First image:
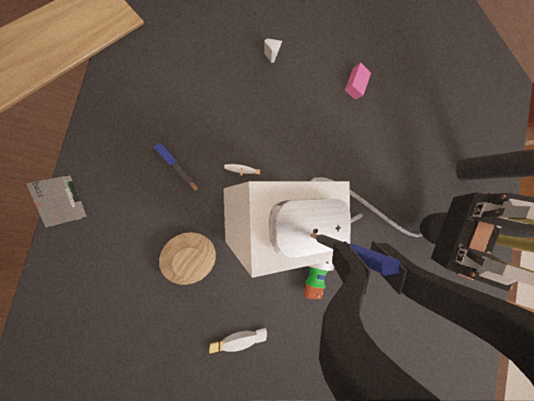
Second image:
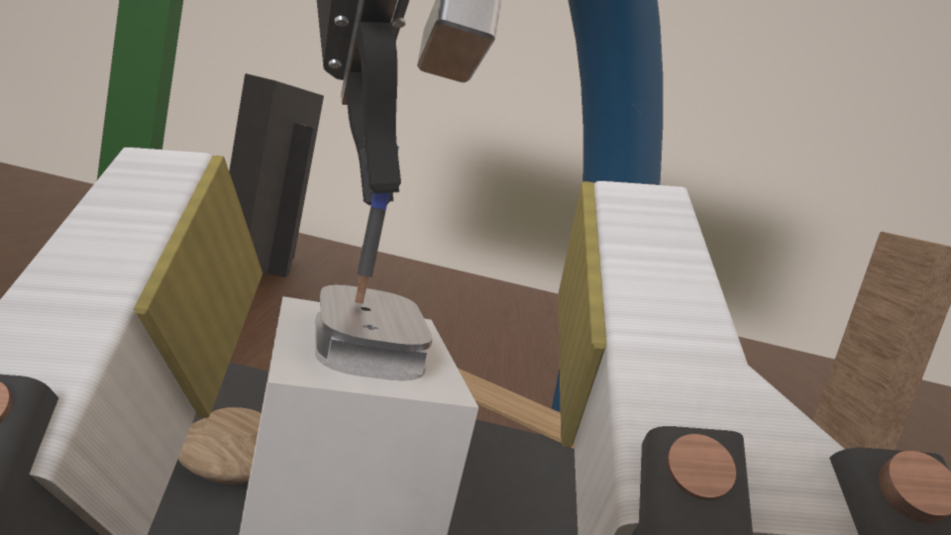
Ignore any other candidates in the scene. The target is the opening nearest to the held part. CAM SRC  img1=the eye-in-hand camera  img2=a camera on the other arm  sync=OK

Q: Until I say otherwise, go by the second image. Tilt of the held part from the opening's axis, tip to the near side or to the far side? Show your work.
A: If it were straight, the held part would be seen about 74° from end-on
It's seen about 84° from end-on
Its back end leans 84 - 74 = 10° to the far side, so its tip points to the near side
=> Near side

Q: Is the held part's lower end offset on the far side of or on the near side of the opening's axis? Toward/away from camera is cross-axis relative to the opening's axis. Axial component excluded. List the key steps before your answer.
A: The second image: tip at (358, 302), opening at (365, 309)
The first image: tip at (312, 235), opening at (315, 230)
Let g be the gap along the axis, d the offset away from the second image's camera, and s the offset to the right in the second image
s ≈ -3.1 mm
In the second image it looks 1.9 mm out along the axis: 0.96 g + 0.28 d = 1.9
In the first image it looks -1.0 mm out along the axis: 0.63 g - 0.76 d - 0.15 s = -1.0
Solving: g = 1.1 mm, d = 2.9 mm
=> Far side
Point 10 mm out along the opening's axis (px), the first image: (324, 233)
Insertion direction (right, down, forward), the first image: [-0.39, -0.02, 0.92]
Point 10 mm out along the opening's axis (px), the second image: (371, 284)
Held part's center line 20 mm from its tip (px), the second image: (369, 251)
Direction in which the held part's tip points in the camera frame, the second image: [-0.21, 0.98, 0.02]
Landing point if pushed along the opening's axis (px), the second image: (358, 305)
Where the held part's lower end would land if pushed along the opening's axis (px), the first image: (311, 235)

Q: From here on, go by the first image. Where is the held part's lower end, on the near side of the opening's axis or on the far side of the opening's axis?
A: Near side

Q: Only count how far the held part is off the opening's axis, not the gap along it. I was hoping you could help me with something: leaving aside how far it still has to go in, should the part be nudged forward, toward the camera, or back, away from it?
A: back
